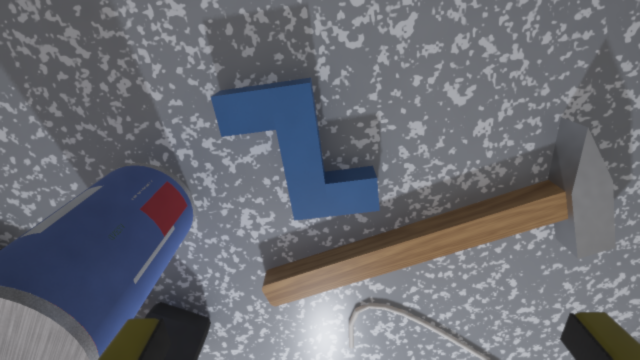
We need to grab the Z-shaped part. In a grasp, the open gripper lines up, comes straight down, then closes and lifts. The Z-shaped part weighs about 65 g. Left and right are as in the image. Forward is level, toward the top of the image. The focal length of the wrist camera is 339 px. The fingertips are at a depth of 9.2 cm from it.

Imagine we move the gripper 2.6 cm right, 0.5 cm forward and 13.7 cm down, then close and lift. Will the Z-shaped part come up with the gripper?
No.

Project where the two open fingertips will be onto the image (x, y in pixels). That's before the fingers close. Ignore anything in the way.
[296, 147] and [467, 144]

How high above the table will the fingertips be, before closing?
0.8 cm

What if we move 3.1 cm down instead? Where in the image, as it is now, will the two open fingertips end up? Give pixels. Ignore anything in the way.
[203, 259] and [506, 254]

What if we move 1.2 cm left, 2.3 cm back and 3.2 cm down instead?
[182, 304] and [461, 300]

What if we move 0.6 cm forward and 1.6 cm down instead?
[185, 273] and [535, 268]
